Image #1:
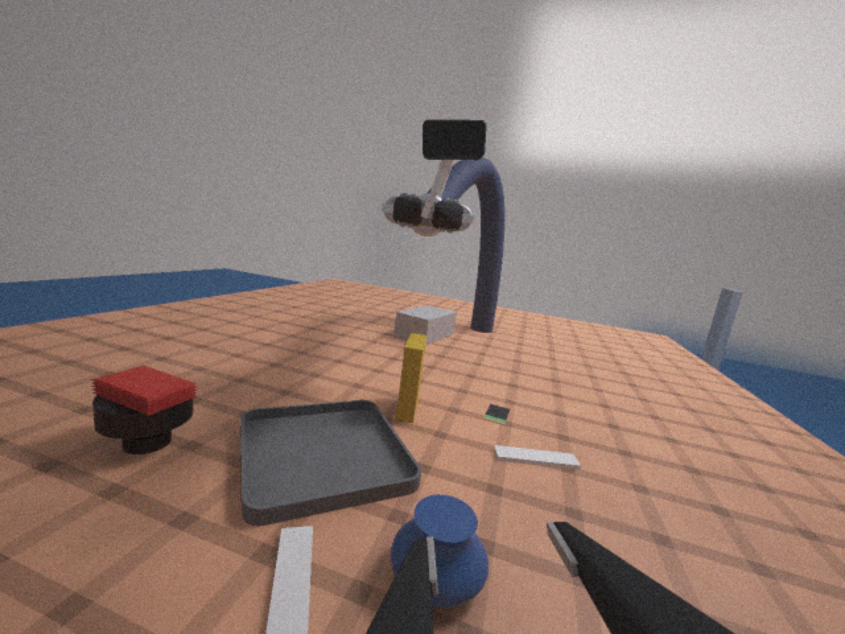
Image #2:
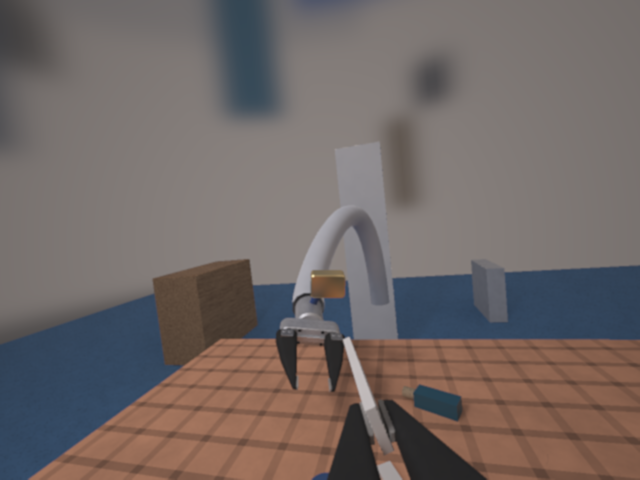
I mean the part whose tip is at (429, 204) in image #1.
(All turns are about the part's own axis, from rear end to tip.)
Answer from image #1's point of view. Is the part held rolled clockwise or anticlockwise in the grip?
Clockwise
